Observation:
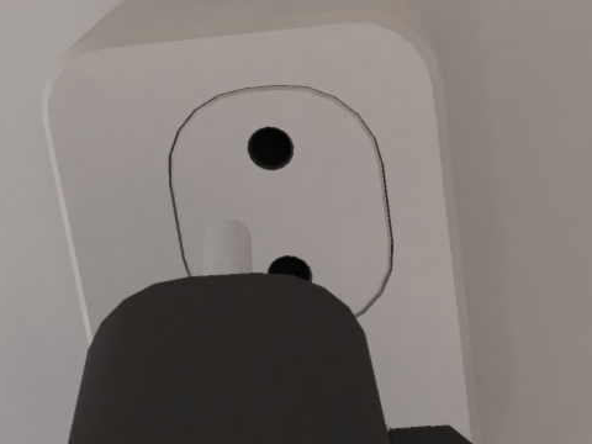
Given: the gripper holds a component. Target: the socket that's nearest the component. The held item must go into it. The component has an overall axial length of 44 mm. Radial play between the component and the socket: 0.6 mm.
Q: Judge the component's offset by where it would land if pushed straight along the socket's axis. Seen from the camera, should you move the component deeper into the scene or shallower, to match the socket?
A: Deeper
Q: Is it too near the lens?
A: Yes
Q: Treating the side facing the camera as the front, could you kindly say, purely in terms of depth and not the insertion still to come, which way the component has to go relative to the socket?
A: Toward the back
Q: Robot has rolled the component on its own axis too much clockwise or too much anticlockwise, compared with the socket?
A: clockwise
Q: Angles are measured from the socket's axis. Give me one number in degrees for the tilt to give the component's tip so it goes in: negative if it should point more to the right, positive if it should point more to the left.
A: -10°
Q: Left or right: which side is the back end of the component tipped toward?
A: Right
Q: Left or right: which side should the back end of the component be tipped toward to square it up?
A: Left
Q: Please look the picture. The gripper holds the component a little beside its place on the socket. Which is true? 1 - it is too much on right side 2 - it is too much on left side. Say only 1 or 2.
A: 2
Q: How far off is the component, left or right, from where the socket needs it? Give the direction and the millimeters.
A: 2.5 mm left
